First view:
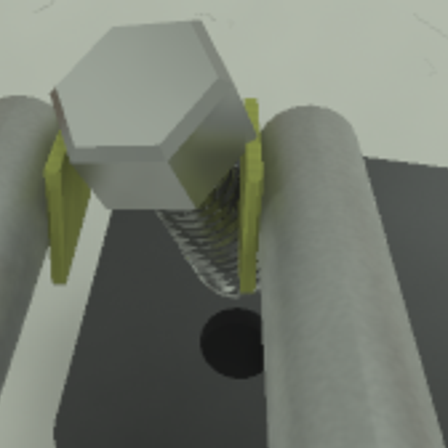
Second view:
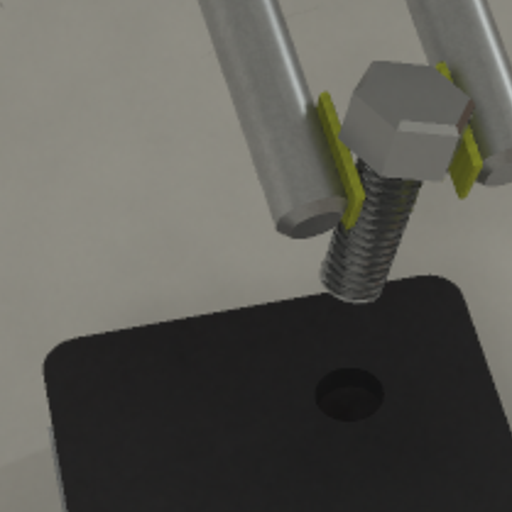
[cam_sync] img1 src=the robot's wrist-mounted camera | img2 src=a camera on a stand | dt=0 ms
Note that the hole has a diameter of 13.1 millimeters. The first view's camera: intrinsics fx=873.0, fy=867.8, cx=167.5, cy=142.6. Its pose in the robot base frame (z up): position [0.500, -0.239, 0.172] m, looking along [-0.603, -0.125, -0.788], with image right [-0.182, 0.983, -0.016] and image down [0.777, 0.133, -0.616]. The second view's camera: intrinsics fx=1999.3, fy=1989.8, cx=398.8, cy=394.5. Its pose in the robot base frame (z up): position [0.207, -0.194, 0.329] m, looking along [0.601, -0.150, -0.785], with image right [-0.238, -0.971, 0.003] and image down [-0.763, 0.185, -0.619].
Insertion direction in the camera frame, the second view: [0.00, 0.62, 0.79]
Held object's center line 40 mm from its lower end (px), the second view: (413, 101)
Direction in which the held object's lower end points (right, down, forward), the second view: [-0.28, 0.71, 0.65]
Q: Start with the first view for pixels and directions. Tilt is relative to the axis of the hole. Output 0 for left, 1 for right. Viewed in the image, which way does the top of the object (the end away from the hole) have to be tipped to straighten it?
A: 1
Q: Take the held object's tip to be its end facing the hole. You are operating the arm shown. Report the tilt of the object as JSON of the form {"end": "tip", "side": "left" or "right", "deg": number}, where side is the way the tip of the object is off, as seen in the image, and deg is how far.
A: {"end": "tip", "side": "right", "deg": 18}
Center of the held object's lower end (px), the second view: (350, 283)
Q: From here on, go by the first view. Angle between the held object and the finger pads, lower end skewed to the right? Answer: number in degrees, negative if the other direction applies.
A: +18
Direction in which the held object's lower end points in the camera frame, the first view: [0.33, 0.56, 0.76]
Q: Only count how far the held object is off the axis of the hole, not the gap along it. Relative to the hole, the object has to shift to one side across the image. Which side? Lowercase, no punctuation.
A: right
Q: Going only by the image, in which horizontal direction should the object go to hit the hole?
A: Rightward
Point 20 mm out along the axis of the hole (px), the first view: (244, 285)
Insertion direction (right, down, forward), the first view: [0.02, 0.62, 0.79]
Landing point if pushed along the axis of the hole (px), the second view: (352, 386)
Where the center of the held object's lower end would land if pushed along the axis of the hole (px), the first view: (230, 350)
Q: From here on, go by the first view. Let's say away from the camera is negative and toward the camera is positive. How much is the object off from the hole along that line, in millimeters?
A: +2 mm
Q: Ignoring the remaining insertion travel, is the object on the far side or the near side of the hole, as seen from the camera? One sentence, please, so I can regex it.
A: It is on the near side.
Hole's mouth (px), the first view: (238, 342)
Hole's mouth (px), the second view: (349, 394)
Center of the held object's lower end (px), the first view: (239, 261)
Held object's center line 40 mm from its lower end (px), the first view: (140, 92)
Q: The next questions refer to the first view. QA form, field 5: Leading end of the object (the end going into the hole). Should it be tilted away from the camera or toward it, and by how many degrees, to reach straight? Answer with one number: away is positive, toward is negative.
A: -4°
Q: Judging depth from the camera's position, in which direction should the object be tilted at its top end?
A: Away from the camera's position
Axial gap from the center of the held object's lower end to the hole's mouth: 30 mm
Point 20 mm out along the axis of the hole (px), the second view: (347, 325)
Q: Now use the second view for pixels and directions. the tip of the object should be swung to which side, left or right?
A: right
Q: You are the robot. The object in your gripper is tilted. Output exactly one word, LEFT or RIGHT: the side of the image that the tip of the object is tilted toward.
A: LEFT
